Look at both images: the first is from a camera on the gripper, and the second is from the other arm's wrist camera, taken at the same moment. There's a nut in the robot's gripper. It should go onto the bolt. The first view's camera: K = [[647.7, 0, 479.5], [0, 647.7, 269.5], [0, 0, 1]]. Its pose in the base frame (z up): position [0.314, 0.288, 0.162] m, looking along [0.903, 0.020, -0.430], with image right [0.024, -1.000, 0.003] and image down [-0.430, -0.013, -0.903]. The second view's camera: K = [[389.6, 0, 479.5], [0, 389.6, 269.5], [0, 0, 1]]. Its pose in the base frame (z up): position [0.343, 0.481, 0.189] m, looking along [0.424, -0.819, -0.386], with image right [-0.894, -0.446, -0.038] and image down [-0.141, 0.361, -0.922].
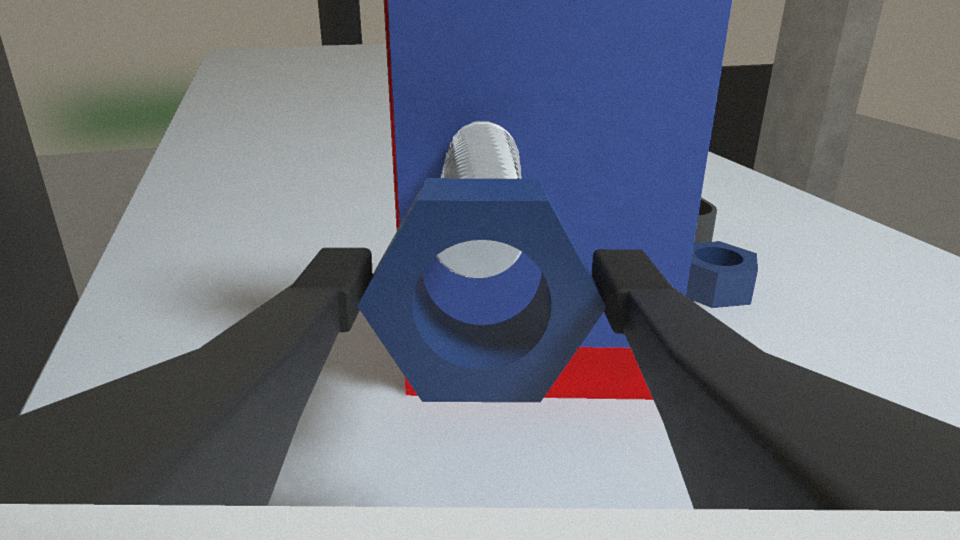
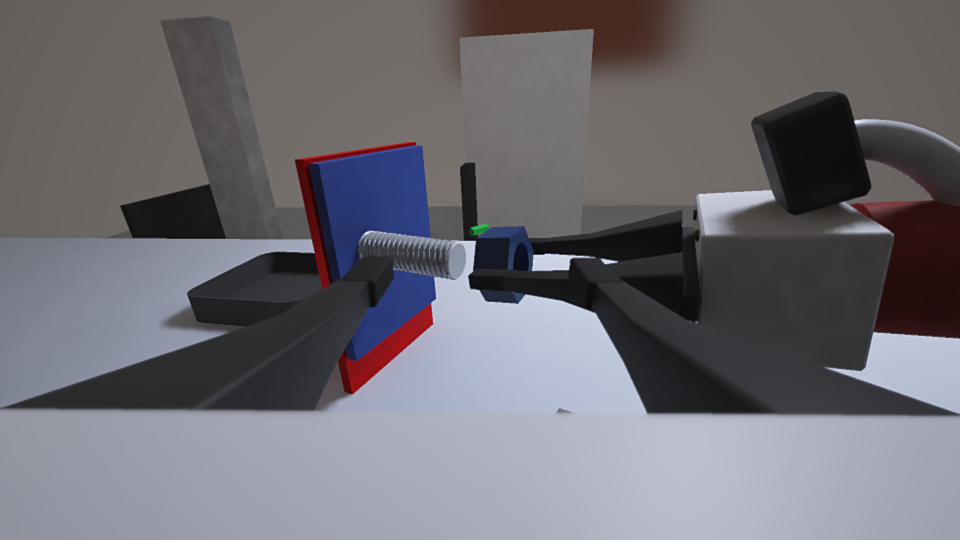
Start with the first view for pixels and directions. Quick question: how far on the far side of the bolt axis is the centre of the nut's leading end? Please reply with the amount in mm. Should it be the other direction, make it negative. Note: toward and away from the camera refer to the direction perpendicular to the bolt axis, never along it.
-0.7
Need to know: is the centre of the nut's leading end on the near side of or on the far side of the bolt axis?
near side
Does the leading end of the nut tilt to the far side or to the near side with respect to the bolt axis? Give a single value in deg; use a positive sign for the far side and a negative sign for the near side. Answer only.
7
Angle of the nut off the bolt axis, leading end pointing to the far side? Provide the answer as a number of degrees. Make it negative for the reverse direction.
7
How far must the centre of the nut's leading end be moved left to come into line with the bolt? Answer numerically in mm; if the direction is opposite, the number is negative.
1.5
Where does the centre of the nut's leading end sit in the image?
[482, 270]
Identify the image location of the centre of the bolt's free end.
[477, 235]
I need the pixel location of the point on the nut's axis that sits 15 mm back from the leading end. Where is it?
[481, 296]
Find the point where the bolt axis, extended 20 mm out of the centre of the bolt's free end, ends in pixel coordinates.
[474, 272]
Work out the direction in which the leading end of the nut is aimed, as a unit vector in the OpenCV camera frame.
[0.01, -0.32, 0.95]
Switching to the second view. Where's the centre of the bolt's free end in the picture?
[457, 261]
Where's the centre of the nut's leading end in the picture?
[488, 263]
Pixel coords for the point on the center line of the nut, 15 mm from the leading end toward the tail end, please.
[512, 264]
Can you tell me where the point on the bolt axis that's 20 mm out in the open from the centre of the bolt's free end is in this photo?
[487, 265]
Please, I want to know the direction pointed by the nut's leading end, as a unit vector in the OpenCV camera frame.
[-0.89, -0.03, 0.45]
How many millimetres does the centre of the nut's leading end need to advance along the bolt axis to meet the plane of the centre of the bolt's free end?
20.1 mm
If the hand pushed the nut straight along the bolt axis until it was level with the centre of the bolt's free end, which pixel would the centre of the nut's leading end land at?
[458, 259]
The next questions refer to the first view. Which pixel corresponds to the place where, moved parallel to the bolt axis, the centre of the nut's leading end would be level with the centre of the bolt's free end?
[483, 233]
